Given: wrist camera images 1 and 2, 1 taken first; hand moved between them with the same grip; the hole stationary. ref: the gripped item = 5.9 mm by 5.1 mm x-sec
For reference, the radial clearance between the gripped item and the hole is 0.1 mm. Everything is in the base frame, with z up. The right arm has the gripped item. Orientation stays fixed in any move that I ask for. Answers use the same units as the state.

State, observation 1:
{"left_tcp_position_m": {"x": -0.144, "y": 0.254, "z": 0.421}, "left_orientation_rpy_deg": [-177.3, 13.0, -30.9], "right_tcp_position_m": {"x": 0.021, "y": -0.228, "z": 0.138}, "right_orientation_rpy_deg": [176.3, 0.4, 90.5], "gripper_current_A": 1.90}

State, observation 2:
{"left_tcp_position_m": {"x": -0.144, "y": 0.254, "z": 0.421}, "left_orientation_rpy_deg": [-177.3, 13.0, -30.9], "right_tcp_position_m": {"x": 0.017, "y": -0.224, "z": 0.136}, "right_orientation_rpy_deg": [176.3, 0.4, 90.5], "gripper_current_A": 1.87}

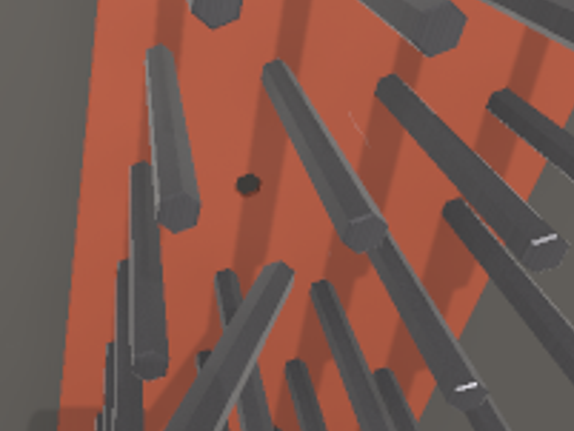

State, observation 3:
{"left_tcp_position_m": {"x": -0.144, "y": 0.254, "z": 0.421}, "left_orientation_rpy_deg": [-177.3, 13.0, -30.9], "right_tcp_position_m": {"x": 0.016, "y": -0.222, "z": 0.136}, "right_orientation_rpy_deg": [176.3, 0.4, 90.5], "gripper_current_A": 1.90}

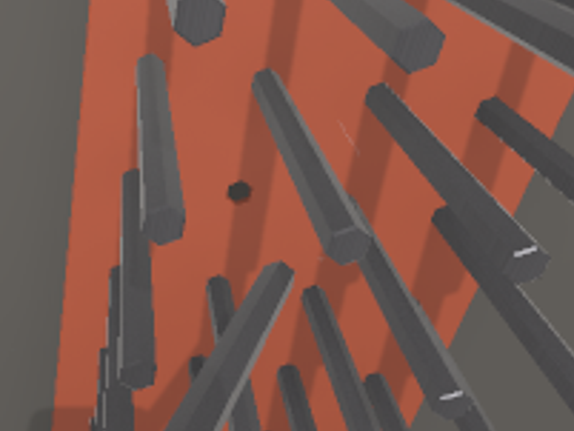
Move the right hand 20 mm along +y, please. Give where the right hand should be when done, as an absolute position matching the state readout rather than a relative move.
{"x": 0.016, "y": -0.202, "z": 0.136}
